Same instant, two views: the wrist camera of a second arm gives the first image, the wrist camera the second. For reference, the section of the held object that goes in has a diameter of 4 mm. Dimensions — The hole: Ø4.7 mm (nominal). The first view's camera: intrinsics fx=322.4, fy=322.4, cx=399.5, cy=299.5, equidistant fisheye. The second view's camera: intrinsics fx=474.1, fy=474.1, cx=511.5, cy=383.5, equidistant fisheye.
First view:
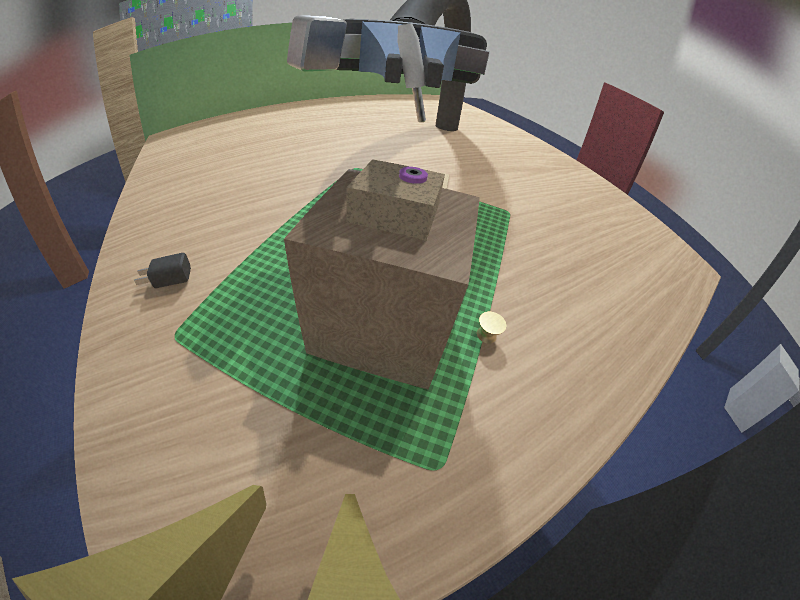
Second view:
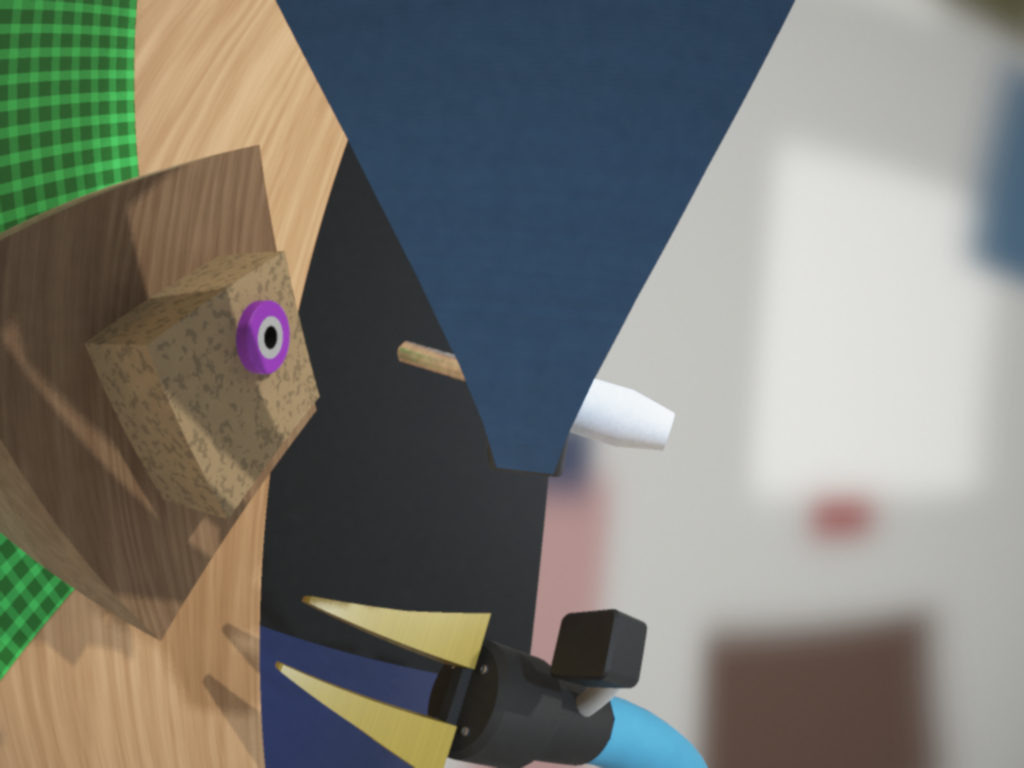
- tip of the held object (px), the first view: (422, 121)
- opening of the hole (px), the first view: (413, 172)
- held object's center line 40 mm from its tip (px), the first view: (408, 39)
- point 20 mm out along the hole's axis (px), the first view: (419, 136)
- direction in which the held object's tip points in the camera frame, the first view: [0.17, 0.66, 0.74]
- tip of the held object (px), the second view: (402, 350)
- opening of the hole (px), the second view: (270, 337)
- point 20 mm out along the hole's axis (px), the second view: (357, 340)
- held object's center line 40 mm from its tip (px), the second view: (623, 418)
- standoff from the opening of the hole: 28.1 mm
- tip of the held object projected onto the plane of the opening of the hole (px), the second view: (275, 344)
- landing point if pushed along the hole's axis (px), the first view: (414, 173)
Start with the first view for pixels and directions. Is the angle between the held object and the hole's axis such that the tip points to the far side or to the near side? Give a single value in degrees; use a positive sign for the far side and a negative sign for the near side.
+2.4
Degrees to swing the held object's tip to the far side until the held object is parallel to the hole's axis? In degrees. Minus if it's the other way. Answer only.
-2.4
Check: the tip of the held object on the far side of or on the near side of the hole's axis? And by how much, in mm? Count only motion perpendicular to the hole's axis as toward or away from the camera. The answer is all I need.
near side, 2.1 mm
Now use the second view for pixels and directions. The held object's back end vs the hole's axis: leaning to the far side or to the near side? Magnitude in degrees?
near side, 11.0°
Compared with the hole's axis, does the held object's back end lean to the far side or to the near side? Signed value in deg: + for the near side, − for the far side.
+11.0
